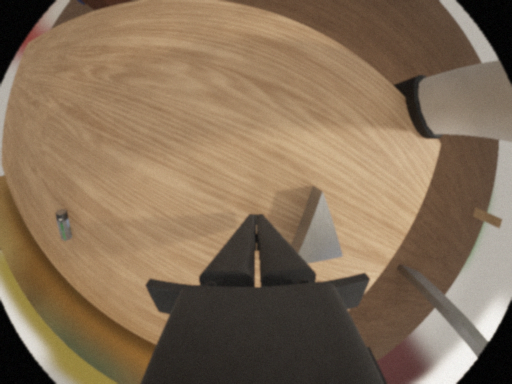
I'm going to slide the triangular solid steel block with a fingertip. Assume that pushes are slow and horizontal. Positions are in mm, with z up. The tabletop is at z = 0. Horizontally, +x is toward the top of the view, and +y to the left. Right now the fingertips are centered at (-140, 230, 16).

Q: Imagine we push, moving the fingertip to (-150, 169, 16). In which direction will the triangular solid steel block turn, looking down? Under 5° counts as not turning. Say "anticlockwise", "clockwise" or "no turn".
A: clockwise

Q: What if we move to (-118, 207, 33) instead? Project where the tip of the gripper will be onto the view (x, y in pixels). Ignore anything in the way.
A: (285, 204)

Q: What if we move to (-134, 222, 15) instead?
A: (265, 215)

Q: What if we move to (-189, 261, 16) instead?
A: (225, 265)
